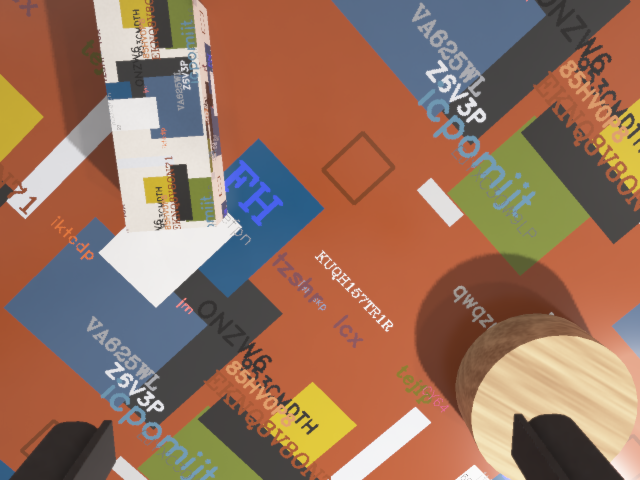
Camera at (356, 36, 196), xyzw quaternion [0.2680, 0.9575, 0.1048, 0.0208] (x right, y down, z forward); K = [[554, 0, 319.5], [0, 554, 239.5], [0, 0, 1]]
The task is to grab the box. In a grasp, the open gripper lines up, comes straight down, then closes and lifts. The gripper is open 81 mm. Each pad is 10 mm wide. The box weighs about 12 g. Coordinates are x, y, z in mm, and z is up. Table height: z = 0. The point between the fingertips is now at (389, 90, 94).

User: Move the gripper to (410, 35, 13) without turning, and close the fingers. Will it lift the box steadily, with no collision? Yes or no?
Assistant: Yes
